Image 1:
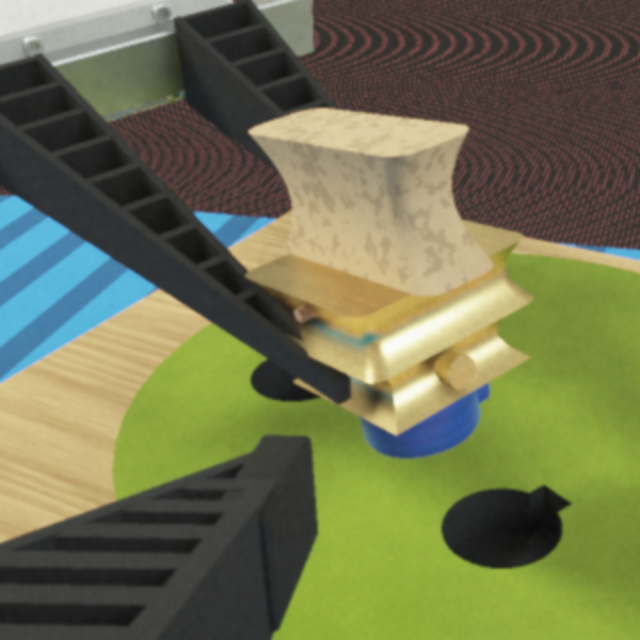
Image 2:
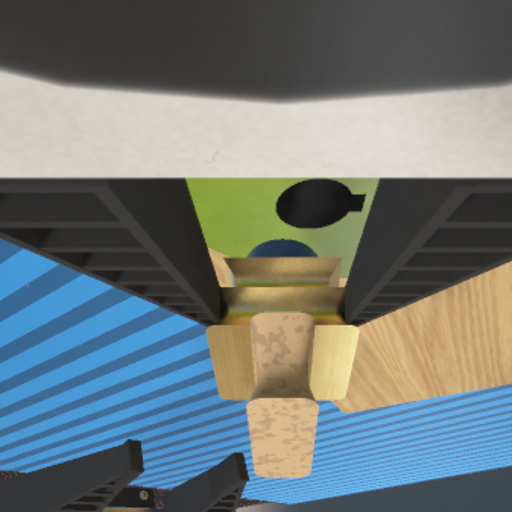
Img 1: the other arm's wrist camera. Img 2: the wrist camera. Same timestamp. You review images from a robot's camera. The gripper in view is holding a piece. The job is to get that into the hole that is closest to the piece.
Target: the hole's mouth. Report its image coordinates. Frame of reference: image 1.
(502, 526)
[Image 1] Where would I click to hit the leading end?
(423, 426)
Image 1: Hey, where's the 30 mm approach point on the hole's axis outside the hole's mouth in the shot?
(502, 425)
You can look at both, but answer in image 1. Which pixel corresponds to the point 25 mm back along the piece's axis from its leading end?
(398, 324)
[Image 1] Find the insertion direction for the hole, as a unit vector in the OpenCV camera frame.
[0.00, 0.80, 0.60]
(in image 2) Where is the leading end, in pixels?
(282, 264)
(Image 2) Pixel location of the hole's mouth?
(314, 205)
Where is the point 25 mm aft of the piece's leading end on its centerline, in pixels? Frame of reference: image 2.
(282, 325)
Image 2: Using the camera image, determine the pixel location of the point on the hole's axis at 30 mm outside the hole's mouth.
(322, 273)
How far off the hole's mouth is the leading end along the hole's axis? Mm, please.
31.4 mm
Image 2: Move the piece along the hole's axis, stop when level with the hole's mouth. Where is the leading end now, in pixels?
(275, 190)
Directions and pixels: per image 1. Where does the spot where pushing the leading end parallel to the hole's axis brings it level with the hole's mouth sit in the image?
(430, 534)
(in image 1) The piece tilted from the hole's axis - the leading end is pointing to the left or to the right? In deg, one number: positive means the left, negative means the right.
-9
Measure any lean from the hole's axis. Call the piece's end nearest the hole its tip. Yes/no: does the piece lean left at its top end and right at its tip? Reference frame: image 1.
yes
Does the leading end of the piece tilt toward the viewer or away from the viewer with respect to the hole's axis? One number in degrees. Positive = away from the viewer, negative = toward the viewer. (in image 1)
-4
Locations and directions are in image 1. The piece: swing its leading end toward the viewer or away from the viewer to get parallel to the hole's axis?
away
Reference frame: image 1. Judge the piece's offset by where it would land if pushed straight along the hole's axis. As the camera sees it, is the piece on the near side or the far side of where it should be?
the near side
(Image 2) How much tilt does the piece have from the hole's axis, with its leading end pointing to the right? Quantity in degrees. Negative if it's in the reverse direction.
3
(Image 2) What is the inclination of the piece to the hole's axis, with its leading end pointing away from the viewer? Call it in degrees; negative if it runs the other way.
10
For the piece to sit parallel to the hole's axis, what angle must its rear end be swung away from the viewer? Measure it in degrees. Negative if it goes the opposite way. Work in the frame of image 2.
10
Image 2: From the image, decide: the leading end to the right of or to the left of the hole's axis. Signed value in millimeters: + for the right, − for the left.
-13.5
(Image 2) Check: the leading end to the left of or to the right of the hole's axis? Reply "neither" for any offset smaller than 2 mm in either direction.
left
